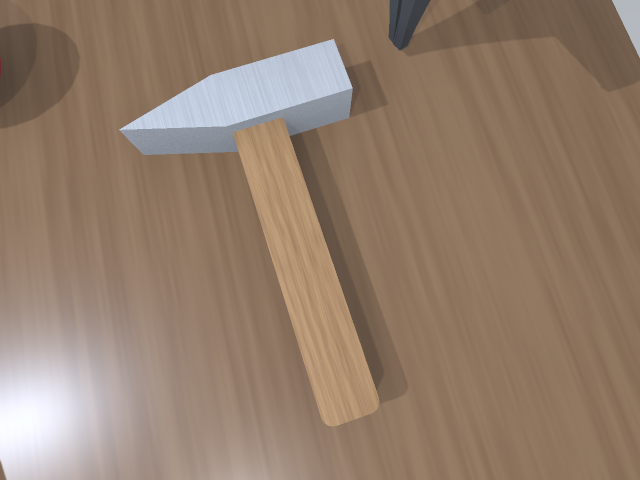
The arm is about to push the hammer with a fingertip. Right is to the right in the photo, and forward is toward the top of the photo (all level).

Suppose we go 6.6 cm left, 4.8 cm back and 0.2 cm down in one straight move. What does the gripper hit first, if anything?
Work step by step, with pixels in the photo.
Path of the gripper's tip: [397, 43] to [281, 122]
Height above the table: 0.7 cm to 0.5 cm
After 3.6 cm, a finger hits the hammer at [335, 44].
Answer: The hammer
